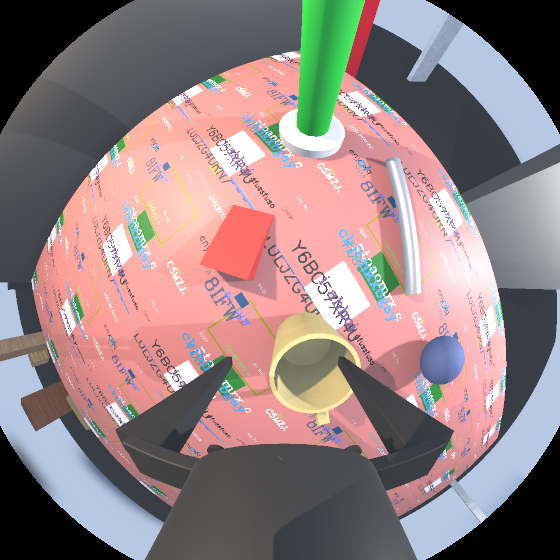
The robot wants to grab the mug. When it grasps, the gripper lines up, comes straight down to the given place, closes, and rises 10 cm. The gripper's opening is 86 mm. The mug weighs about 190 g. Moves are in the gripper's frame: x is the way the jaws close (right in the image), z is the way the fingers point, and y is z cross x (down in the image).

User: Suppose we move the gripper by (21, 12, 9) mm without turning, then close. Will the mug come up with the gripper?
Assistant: Yes.
